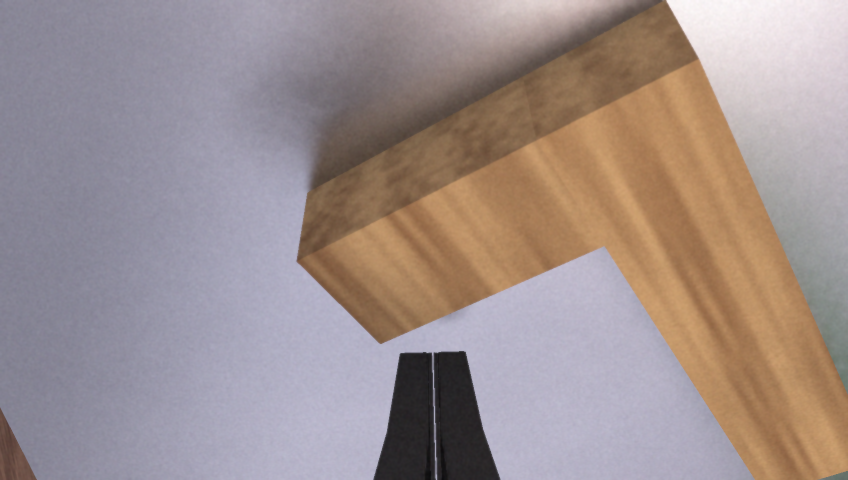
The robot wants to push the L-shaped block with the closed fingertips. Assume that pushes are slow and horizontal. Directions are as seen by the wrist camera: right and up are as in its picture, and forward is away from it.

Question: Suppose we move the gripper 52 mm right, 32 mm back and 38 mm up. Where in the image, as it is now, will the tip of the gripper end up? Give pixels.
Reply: (789, 162)

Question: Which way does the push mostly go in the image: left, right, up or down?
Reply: right

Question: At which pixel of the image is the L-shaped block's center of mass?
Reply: (653, 276)

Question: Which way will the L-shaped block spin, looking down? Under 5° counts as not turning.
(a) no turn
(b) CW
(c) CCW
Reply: b
